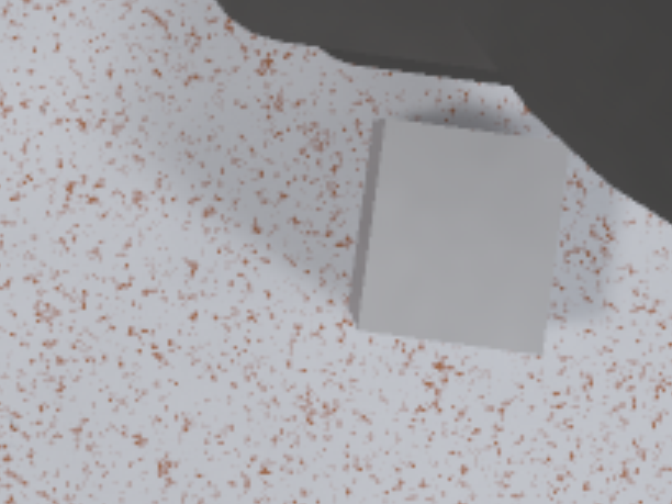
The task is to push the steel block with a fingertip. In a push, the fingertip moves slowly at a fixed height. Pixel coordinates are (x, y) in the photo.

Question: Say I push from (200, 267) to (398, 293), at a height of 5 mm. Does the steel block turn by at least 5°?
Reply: Yes.
